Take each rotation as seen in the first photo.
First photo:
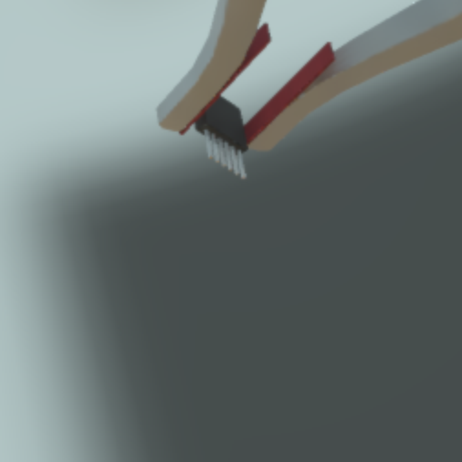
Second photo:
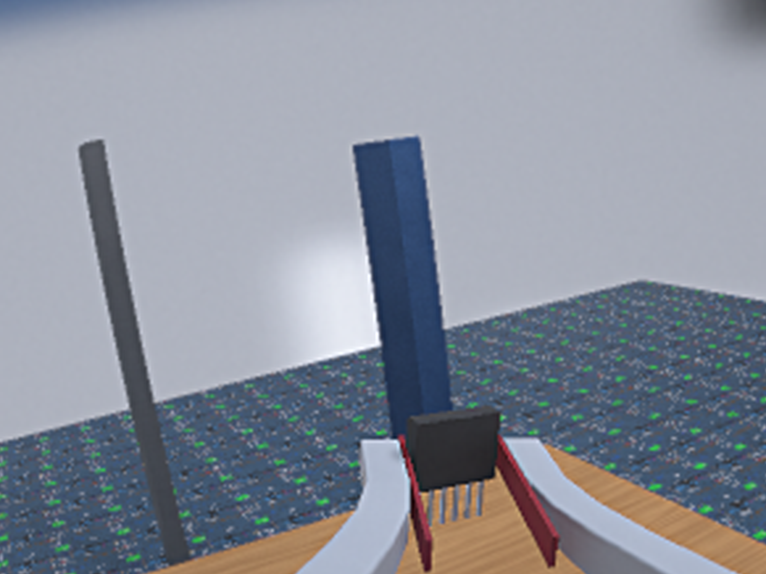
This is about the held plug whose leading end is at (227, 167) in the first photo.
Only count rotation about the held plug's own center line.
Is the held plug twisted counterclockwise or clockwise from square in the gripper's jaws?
Clockwise
